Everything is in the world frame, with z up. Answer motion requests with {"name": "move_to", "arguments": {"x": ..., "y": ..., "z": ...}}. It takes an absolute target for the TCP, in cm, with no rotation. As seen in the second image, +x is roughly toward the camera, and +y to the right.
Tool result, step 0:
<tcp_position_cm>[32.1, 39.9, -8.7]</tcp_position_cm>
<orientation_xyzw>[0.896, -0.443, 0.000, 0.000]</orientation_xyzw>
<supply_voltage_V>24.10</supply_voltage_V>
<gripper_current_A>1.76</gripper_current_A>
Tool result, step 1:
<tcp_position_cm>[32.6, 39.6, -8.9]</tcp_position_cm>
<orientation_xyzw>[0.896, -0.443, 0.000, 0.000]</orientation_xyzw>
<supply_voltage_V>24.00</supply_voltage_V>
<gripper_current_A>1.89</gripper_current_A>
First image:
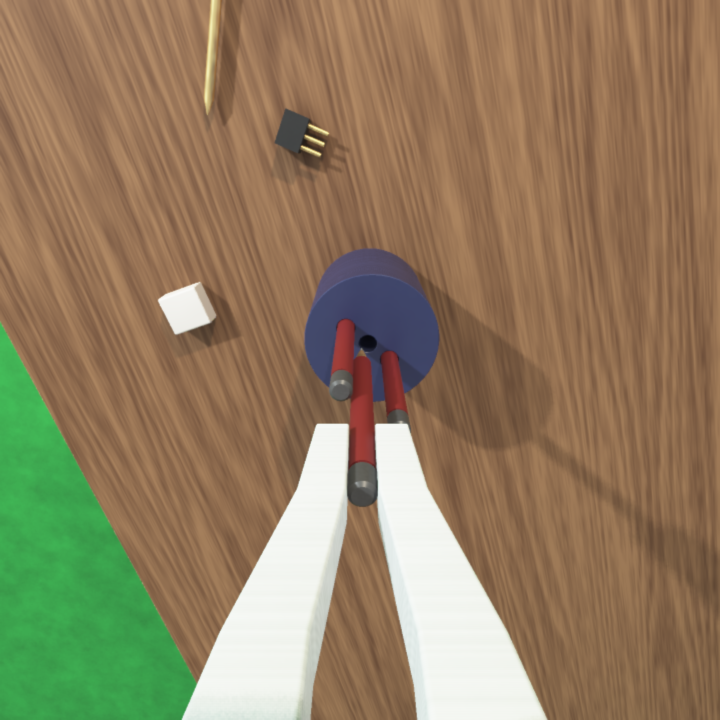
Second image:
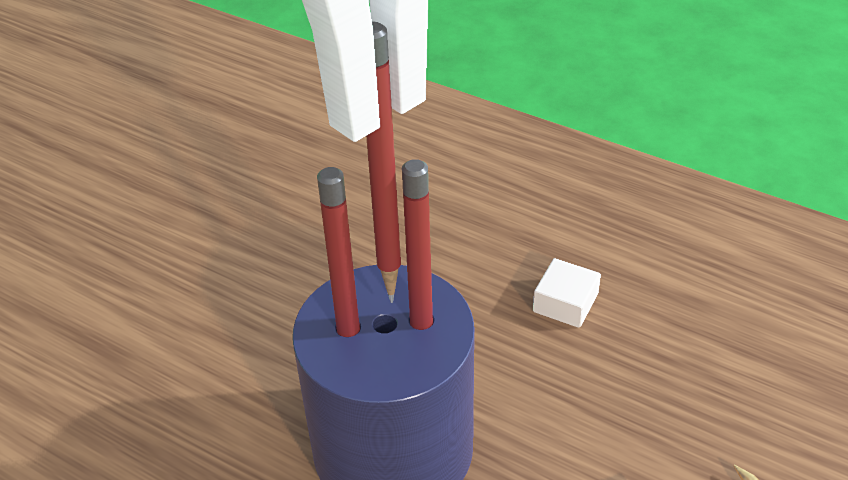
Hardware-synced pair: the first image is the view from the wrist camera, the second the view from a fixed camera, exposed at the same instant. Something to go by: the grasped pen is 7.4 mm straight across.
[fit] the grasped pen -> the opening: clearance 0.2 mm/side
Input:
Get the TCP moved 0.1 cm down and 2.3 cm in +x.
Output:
{"name": "move_to", "arguments": {"x": 34.9, "y": 39.6, "z": -9.0}}
